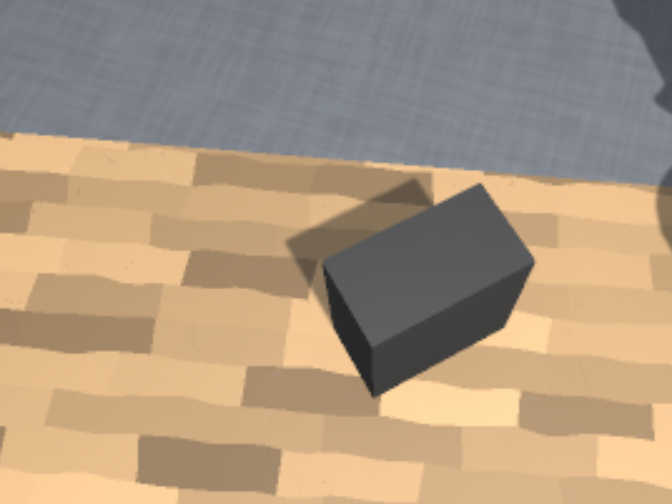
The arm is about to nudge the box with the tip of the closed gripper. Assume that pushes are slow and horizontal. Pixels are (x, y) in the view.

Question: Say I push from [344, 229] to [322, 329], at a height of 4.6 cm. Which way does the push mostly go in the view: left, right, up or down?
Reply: down

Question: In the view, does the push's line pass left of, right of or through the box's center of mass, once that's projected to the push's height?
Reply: Left of it

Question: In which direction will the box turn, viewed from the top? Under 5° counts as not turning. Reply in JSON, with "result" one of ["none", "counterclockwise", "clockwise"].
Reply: {"result": "counterclockwise"}
